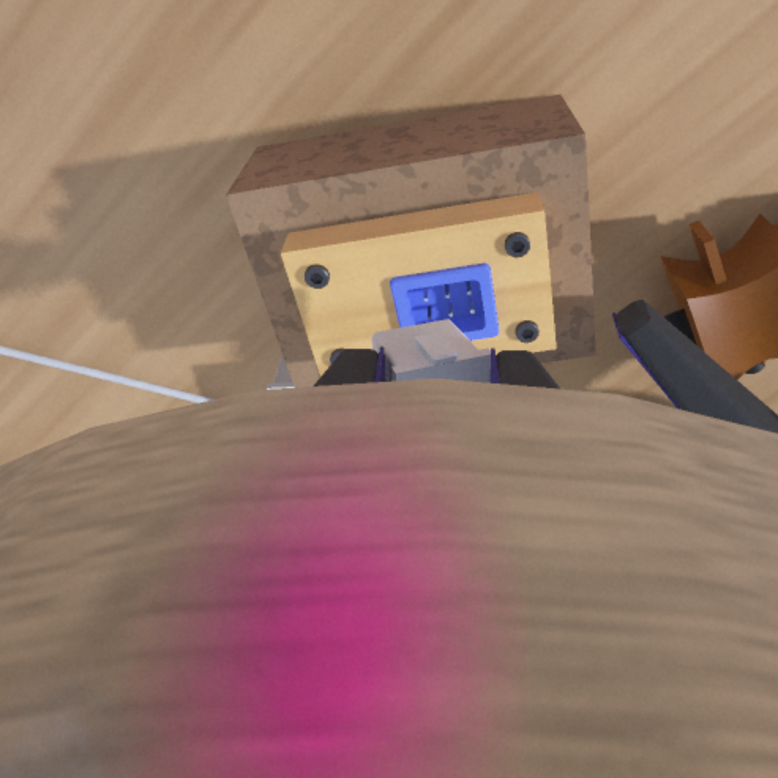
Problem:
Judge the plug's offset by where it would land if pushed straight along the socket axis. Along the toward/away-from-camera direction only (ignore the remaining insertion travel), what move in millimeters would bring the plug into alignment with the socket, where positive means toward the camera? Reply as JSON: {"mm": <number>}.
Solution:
{"mm": -2}

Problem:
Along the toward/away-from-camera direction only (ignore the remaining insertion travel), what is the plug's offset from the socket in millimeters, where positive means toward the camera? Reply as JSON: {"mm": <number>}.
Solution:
{"mm": 2}

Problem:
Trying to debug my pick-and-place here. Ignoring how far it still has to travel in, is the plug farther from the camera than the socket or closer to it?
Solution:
Closer

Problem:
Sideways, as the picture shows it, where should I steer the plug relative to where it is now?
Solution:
Further right

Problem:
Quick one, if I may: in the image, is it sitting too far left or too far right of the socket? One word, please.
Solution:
left

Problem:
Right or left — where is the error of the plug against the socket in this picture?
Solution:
Left

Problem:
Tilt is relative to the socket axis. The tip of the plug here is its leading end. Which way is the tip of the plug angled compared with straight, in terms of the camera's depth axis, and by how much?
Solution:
Away from the camera, 6°

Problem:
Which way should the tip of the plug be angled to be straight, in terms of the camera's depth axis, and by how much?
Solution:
Toward the camera, 6°

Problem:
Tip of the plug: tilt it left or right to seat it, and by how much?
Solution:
Right by 21°

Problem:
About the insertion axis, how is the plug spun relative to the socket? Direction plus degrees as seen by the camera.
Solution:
CW 10°

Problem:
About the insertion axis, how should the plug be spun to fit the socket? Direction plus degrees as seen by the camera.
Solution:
CCW 10°
